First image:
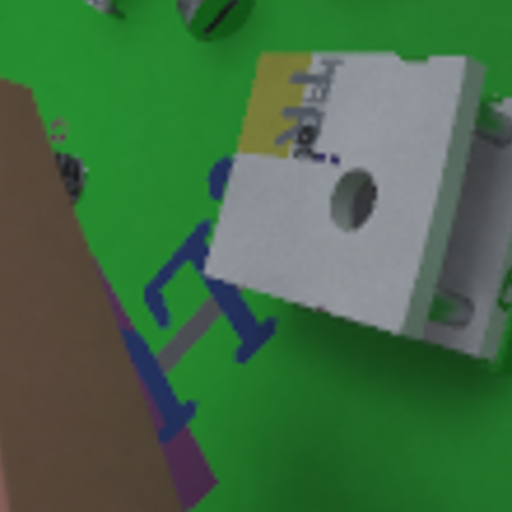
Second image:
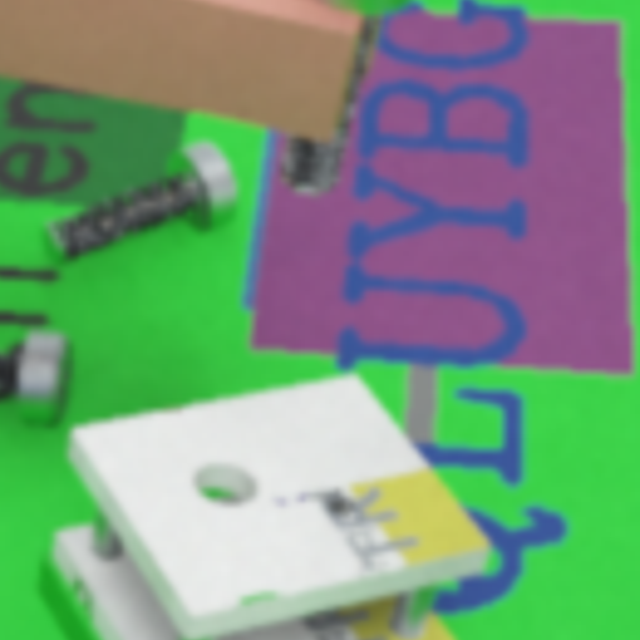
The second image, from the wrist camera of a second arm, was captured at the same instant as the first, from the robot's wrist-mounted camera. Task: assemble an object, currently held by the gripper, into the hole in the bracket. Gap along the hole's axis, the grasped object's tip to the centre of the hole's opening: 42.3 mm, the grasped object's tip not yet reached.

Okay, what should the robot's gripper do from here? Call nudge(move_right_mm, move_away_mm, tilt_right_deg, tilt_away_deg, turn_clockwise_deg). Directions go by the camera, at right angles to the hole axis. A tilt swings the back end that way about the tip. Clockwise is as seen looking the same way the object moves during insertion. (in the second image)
nudge(-1.9, -13.7, 0, 0, 0)
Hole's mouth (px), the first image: (352, 199)
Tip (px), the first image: (70, 186)
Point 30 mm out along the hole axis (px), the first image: (202, 142)
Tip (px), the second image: (308, 177)
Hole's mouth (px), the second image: (225, 484)
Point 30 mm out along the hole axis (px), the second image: (263, 309)
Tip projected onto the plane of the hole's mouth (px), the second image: (252, 427)
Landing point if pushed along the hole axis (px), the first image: (293, 257)
